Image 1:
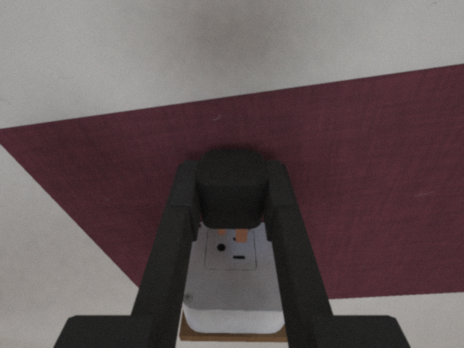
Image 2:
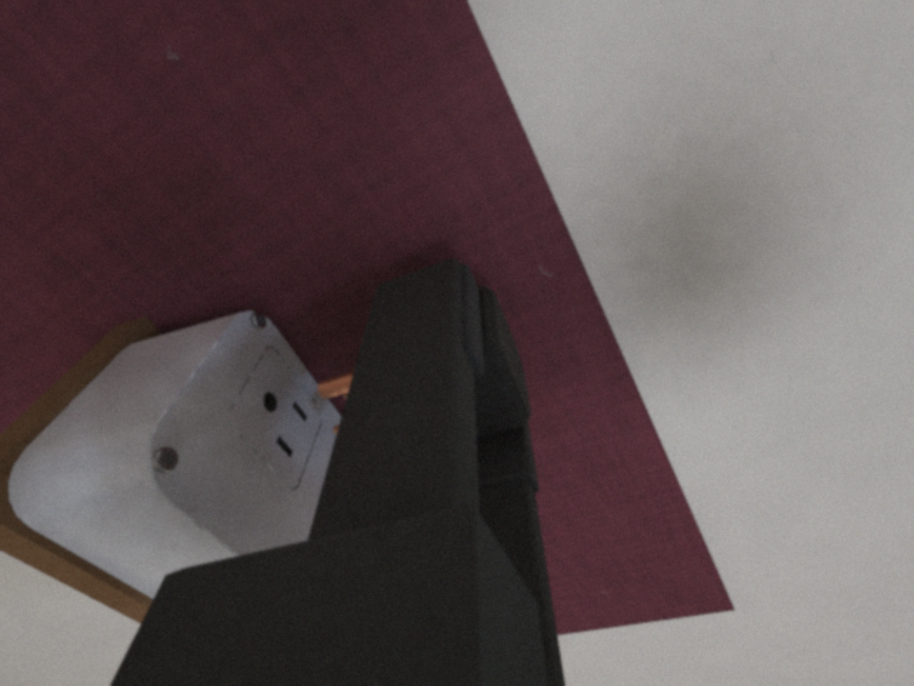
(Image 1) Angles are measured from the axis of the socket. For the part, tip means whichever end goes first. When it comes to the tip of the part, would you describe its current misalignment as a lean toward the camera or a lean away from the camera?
Toward
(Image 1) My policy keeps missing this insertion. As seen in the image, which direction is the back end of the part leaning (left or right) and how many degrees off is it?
Left, 2.6 degrees
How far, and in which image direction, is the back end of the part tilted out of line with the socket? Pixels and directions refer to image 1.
2.6° to the left
